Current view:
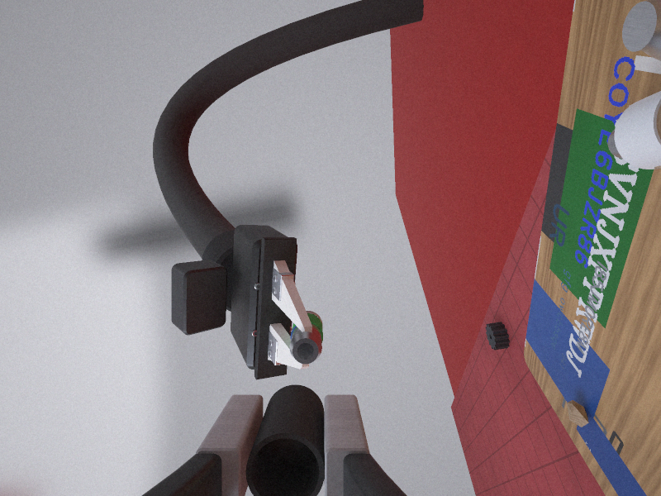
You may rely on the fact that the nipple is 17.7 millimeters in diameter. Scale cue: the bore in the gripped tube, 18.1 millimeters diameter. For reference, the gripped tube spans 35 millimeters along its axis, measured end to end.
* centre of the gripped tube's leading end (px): [295, 413]
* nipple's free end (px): [305, 351]
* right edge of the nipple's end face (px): [318, 352]
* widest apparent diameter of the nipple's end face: 26 px
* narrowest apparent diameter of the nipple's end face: 26 px
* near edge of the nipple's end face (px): [306, 338]
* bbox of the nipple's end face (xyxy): [292, 338, 318, 364]
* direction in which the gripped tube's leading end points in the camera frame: [0.00, 0.00, 1.00]
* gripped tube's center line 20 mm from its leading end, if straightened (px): [291, 444]
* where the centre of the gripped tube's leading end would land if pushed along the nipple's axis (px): [301, 359]
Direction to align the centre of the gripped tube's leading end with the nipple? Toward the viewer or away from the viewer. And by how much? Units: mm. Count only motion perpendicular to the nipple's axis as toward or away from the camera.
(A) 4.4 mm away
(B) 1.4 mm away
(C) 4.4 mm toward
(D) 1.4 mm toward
C
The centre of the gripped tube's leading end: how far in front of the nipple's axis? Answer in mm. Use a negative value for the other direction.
-4.4
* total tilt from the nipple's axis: 2.2°
